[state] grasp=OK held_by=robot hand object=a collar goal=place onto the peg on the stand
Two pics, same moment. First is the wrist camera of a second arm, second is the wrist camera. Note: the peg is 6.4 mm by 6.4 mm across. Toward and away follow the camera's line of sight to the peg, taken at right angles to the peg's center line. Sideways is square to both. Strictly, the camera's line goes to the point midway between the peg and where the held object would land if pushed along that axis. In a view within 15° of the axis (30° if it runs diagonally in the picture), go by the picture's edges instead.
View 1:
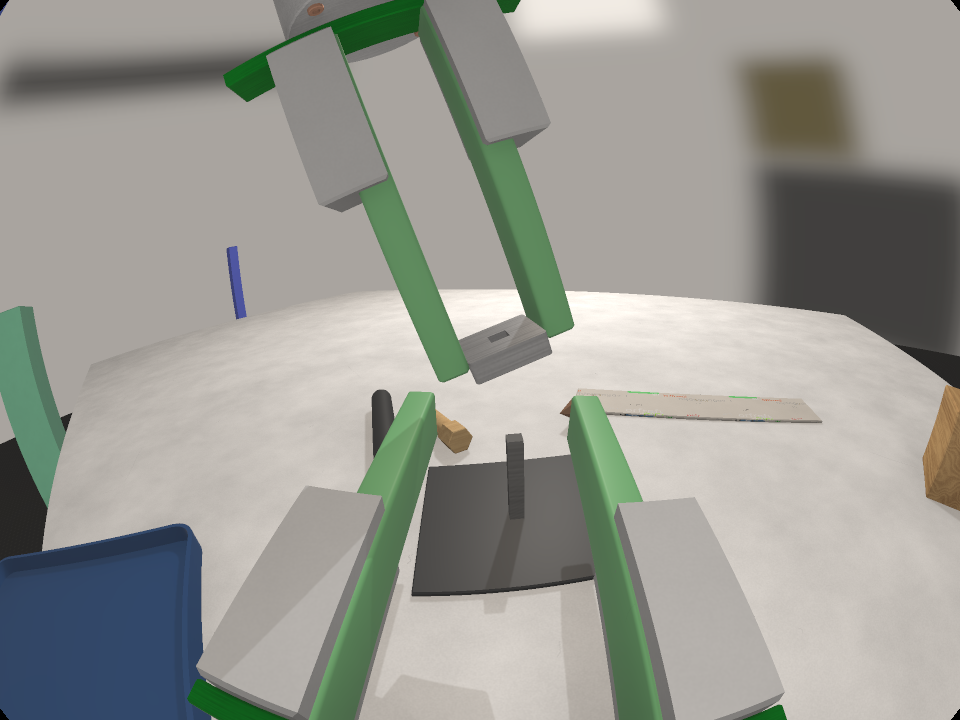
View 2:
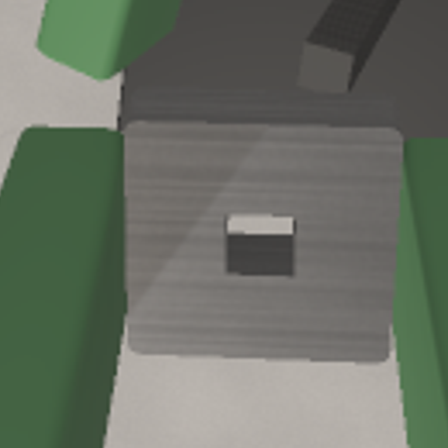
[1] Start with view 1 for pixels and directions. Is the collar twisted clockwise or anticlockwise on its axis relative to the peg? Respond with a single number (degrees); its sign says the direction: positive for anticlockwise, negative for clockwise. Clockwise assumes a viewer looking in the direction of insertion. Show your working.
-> Across its leading end, its midline runs from (470, 371) to (540, 341)
Matched to the peg, that would run from (470, 369) to (541, 343)
So it's rolled about 8° anticlockwise
Answer: 8
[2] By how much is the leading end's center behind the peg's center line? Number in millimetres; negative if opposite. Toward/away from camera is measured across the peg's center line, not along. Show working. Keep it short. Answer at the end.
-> View 1: leading end at (505, 356), peg at (514, 437)
View 2: leading end at (261, 205), peg at (325, 70)
Let g be the gap along the axis, d the offset away from view 1's camera, and s the offset to the right in view 1
s ≈ -2.0 mm
In view 1 it looks 28.8 mm out along the axis: 0.87 g + 0.49 d = 28.8
In view 2 it looks 15.6 mm out along the axis: 0.51 g + 0.84 d + 0.18 s = 15.6
Solving: g = 34.0 mm, d = -1.7 mm
Answer: -1.7
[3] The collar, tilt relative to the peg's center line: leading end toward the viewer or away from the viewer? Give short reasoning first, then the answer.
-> If it were straight, the collar would be seen about 73° from end-on
It's seen about 67° from end-on
Its rear end leans 73 - 67 = 6° toward the viewer, so its leading end points away from the viewer
Answer: Away
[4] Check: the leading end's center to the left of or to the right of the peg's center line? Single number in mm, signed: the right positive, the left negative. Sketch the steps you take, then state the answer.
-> Leading end at (505, 356), peg at (514, 437)
Gap along the axis ≈ 33.9 mm
Pushed straight on, it lands at (509, 439)
Its miss has a component of 5.1 px to the left
Scale that way ≈ 2.56 px/mm
Offset = 5.1 / 2.56 = 2.0 mm
Answer: -2.0
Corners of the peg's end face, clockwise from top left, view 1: (505, 434), (521, 433), (523, 440), (507, 442)
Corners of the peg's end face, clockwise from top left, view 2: (304, 41), (354, 55), (345, 99), (297, 85)
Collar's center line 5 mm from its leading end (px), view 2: (260, 230)
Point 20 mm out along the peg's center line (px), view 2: (278, 146)
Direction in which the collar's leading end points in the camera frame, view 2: [0.07, -0.37, 0.93]
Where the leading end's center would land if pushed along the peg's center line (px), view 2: (343, 66)
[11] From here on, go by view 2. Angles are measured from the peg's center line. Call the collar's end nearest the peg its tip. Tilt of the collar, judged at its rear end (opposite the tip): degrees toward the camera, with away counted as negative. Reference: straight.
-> 10°
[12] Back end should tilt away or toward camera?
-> away
